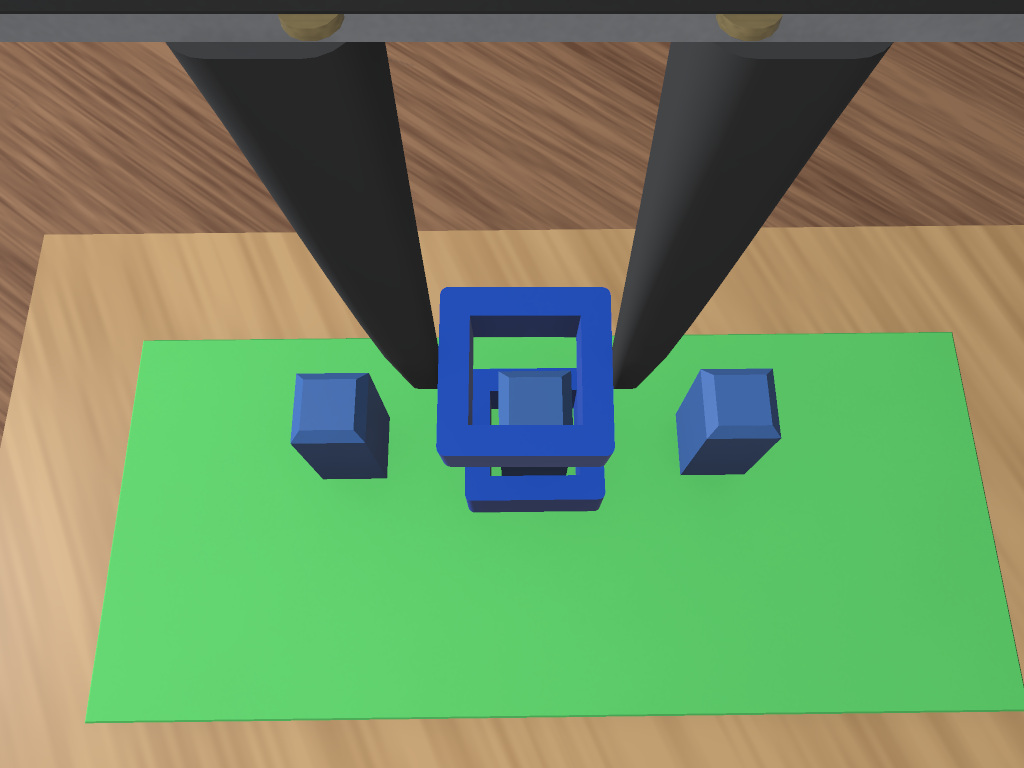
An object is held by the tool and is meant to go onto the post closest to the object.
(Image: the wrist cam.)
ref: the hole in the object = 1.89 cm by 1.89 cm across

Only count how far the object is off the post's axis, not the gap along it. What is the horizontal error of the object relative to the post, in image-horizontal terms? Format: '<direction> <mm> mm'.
left 2.1 mm
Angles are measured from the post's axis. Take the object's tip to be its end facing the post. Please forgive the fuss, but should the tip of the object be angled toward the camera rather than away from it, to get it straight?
Yes
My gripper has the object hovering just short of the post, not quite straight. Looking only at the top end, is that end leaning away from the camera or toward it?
Toward the camera.
